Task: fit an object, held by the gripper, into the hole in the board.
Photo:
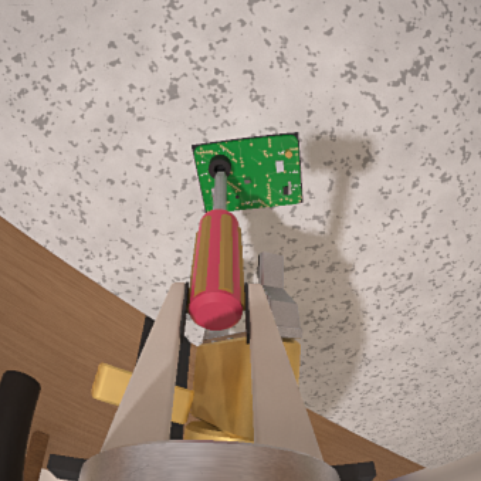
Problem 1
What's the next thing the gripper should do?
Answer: Roll the object 10° anticlockwise, as seen from its back end. Move the object 0.17 cm to the left and 0.18 cm toward the viewer. Then slide it straight in.

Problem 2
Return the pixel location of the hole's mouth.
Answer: [219, 169]

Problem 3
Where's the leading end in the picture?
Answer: [221, 175]

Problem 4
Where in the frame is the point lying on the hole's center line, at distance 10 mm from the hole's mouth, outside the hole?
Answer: [218, 175]

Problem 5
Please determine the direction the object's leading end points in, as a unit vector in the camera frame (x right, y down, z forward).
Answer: [0.01, -0.61, 0.79]

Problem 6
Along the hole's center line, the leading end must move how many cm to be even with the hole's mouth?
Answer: Unclear at this size: roughly 0.00 to 1.40 cm. A closer look would settle it.

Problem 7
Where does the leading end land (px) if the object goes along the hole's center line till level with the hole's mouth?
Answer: [221, 172]
